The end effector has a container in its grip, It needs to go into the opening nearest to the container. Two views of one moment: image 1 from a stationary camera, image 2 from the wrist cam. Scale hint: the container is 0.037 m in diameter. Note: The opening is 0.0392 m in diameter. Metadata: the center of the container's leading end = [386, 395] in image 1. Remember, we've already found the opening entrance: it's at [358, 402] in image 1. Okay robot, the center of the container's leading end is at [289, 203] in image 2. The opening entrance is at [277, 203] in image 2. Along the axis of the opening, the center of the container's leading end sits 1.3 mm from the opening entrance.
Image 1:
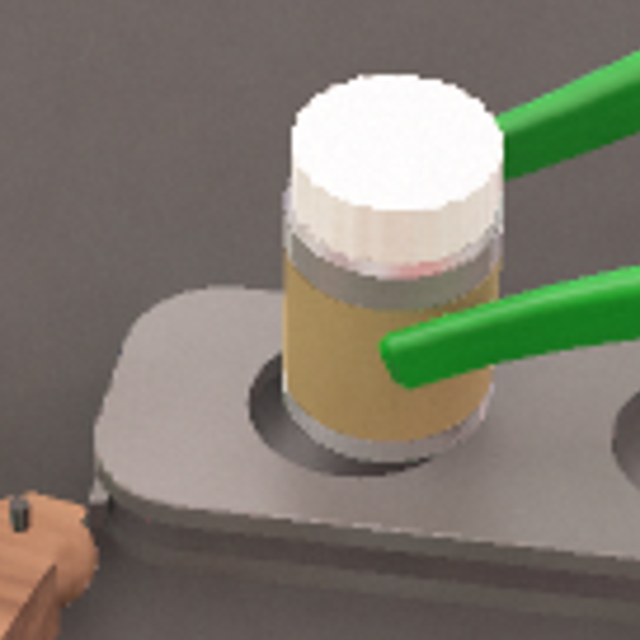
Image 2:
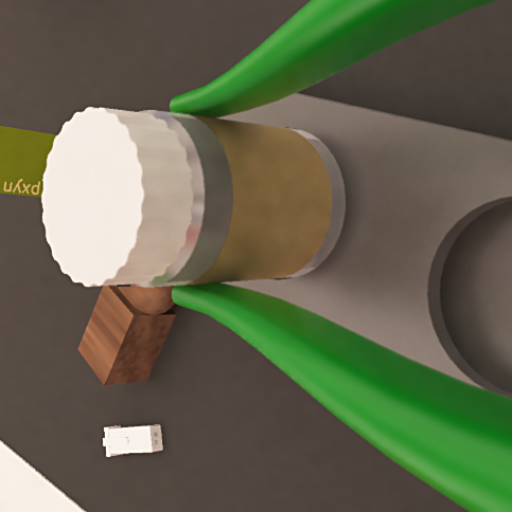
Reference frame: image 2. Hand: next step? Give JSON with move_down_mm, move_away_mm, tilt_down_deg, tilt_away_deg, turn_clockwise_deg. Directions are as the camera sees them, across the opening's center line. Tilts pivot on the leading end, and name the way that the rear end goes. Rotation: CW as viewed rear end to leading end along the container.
{"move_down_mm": 0.4, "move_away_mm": 5.1, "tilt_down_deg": -4, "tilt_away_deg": 0, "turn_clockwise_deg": 0}
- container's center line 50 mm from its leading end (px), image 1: [395, 186]
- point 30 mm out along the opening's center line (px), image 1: [360, 273]
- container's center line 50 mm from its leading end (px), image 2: [129, 197]
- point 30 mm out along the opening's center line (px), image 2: [190, 192]
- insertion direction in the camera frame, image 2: [0.75, 0.09, 0.65]
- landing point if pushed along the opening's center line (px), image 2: [292, 203]
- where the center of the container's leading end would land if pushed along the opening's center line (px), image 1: [386, 400]
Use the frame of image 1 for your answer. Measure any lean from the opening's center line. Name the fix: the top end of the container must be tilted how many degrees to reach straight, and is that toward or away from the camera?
4 degrees away from the camera
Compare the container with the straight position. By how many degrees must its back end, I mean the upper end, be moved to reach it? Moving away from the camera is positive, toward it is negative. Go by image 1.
+4°
